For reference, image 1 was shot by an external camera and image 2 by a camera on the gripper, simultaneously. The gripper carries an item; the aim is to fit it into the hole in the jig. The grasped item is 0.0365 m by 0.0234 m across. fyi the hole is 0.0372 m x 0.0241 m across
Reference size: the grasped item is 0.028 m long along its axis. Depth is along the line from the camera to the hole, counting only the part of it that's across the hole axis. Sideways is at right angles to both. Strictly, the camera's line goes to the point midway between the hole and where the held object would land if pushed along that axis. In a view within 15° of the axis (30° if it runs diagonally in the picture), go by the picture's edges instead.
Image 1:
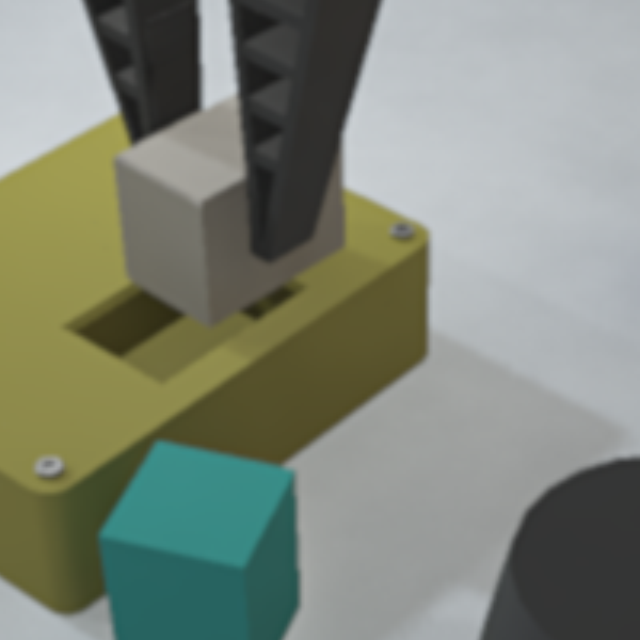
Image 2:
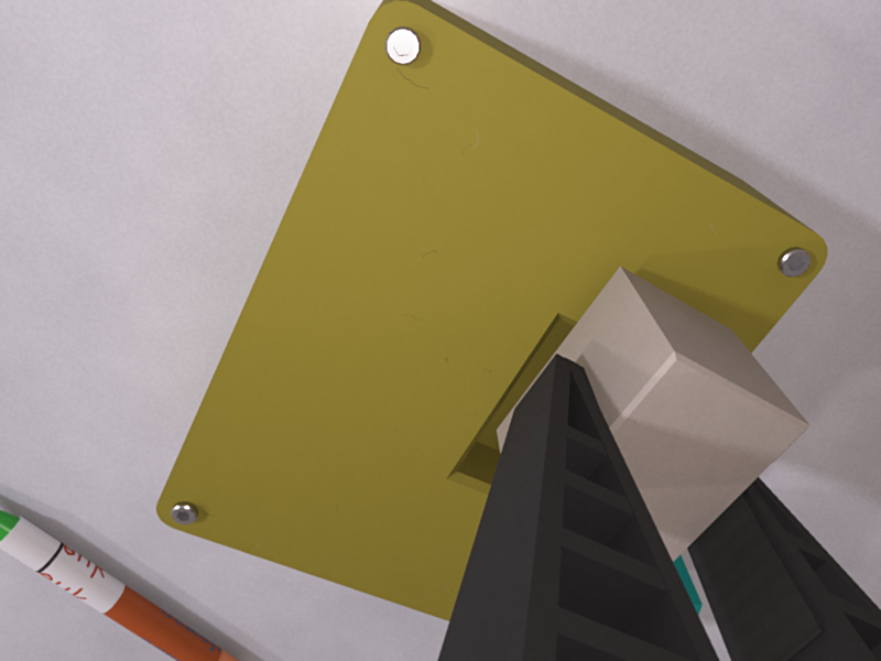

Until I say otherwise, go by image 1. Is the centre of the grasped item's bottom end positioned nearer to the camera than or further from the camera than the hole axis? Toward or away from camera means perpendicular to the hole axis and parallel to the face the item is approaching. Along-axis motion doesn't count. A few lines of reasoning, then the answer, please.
Image 1: leading end at [237, 264], hole at [186, 306]
Image 2: leading end at [609, 379], hole at [561, 428]
Let g be the gap along the axis, d the offset away from image 1's camera, and s the offset to the right in image 1
s ≈ 10.4 mm
In image 1 it looks 7.4 mm out along the axis: 0.81 g + 0.59 d - 0.01 s = 7.4
In image 2 it looks -5.9 mm out along the axis: 0.62 g - 0.79 d - 0.01 s = -5.9
Solving: g = 2.5 mm, d = 9.3 mm
Answer: Further
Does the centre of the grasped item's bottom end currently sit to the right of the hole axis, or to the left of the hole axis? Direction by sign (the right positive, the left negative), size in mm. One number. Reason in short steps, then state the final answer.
Leading end at [237, 264], hole at [186, 306]
Gap along the axis ≈ 2.5 mm
Pushed straight in, it lands at [238, 275]
Its miss has a component of 53.8 px to the right
Scale that way ≈ 5.18 px/mm
Offset = 53.8 / 5.18 = 10.4 mm
Answer: 10.4
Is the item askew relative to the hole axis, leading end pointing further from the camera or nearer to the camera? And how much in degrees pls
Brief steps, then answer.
If it were straight, the item would be seen about 55° from end-on
It's seen about 55° from end-on
Its back end leans 55 - 55 = 0°
Answer: 0 degrees
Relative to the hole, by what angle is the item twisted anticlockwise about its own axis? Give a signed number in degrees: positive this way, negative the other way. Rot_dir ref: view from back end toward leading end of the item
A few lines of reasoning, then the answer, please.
Across its leading end, its midline runs from [170, 303] to [301, 227]
Matched to the hole, that would run from [173, 305] to [298, 225]
So it's rolled about 3° clockwise
Answer: -3
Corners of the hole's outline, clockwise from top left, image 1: [71, 326], [208, 241], [298, 287], [162, 378]
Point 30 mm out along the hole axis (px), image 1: [174, 172]
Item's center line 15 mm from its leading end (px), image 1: [233, 199]
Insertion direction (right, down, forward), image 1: [-0.02, 0.72, 0.70]
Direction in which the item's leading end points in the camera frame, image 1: [-0.02, 0.72, 0.70]
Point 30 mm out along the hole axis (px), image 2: [598, 550]
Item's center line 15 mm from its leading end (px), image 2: [632, 431]
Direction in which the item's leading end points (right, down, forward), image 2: [-0.03, -0.48, 0.88]
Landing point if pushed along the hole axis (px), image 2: [605, 371]
